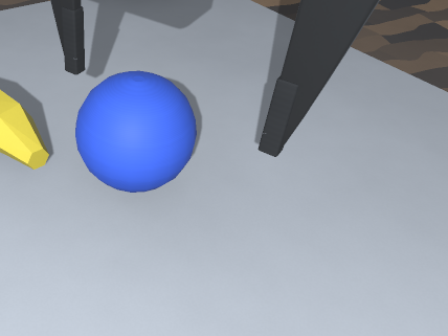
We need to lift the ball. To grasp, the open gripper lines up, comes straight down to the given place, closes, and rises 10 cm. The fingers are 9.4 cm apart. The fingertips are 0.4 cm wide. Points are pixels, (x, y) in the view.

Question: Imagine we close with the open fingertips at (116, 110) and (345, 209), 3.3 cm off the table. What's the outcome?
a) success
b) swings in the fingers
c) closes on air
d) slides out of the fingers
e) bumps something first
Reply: e
